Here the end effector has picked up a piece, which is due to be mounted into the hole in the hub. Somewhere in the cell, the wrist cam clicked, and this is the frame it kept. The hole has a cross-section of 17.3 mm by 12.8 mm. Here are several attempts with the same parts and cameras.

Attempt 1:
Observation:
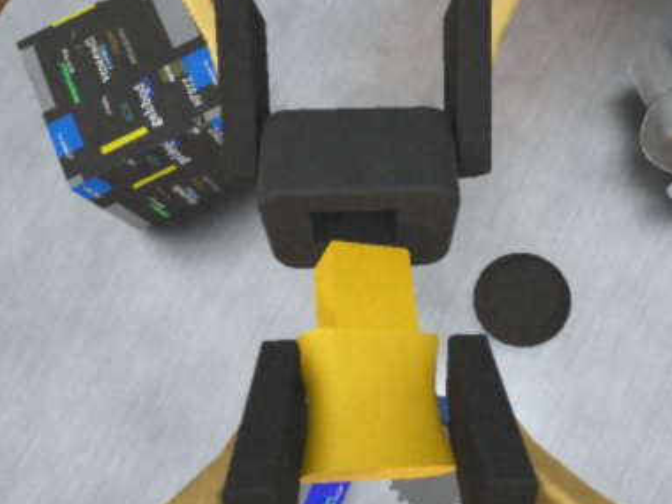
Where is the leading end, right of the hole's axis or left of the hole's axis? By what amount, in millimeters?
Right, 0.9 mm

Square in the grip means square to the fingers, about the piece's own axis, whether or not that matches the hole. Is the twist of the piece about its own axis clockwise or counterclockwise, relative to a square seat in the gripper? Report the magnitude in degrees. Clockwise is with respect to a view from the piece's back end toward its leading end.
Clockwise, 21 deg

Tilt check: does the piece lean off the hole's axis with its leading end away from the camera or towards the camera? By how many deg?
0 deg

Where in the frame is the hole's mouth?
(355, 227)

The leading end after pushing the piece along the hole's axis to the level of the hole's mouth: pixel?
(359, 232)

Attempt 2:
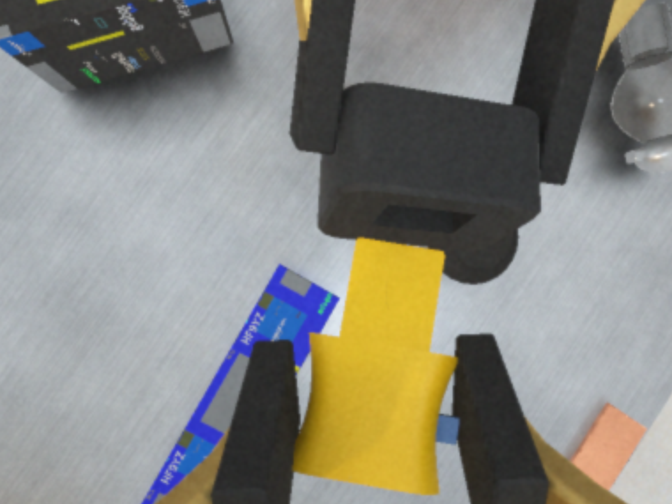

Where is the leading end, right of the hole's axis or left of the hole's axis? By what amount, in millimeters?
Left, 4.3 mm

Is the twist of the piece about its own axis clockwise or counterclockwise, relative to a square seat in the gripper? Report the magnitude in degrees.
Counterclockwise, 1 deg

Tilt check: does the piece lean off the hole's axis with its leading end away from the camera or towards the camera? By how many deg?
Towards, 4 deg

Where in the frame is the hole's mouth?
(422, 220)

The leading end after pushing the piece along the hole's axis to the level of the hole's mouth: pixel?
(400, 217)

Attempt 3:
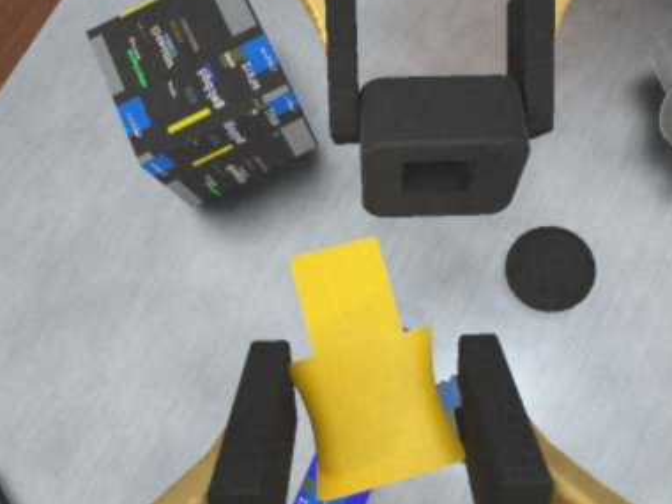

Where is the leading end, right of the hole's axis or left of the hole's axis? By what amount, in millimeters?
Left, 22.8 mm

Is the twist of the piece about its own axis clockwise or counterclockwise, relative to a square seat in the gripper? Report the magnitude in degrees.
Clockwise, 2 deg

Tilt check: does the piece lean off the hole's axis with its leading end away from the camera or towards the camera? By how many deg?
Towards, 17 deg

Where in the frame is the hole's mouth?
(438, 177)

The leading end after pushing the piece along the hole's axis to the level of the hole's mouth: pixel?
(333, 126)

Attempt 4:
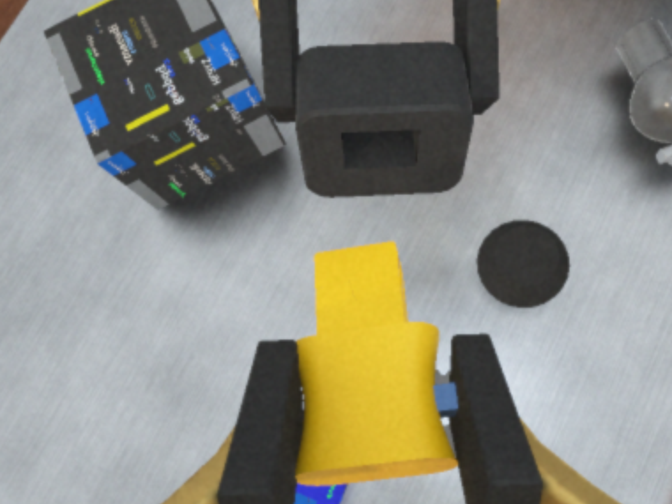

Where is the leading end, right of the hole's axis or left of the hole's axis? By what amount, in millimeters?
Left, 5.9 mm

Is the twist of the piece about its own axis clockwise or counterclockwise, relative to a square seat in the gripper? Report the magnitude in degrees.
Counterclockwise, 9 deg

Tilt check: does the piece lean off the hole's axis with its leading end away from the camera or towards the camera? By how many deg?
Away, 2 deg

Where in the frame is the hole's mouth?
(380, 150)

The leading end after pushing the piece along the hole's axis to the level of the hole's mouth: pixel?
(354, 145)

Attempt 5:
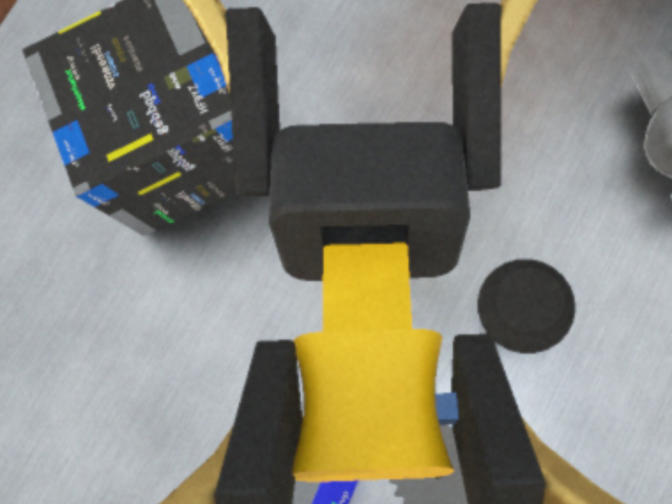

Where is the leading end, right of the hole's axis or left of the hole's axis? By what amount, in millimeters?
0.0 mm

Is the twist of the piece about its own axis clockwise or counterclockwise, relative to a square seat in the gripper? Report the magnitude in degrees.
0 deg

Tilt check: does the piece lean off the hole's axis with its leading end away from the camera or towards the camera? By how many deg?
0 deg

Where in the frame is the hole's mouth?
(365, 241)

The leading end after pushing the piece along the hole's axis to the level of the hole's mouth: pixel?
(365, 241)

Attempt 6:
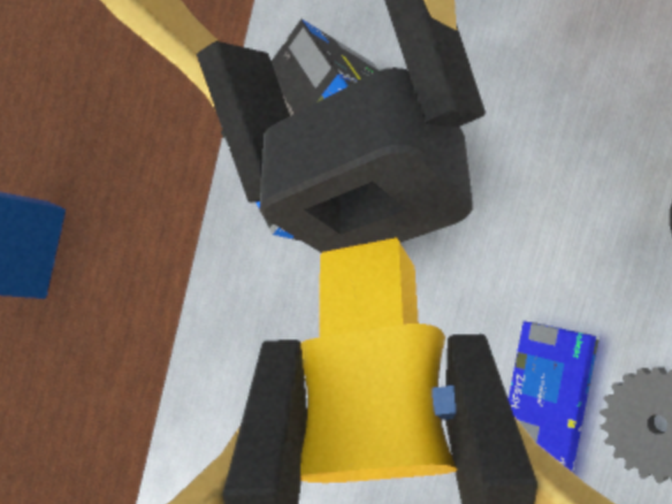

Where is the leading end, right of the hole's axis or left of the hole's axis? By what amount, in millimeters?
Right, 2.4 mm

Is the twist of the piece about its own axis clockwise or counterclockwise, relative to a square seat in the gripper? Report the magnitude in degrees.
Counterclockwise, 19 deg

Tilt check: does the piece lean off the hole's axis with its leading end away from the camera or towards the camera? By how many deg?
0 deg

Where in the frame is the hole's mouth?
(355, 209)

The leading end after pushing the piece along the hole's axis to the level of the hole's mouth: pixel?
(366, 209)

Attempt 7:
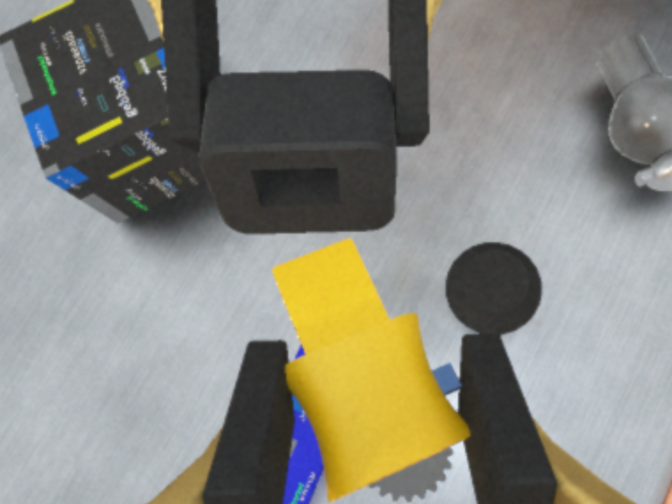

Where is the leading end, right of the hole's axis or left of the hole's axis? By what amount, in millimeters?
Right, 3.5 mm

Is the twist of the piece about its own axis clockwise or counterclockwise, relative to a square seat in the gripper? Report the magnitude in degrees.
Clockwise, 1 deg

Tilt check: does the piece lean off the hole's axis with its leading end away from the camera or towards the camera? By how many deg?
Towards, 4 deg

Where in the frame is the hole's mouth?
(297, 188)

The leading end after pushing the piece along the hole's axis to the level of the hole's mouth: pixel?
(314, 189)
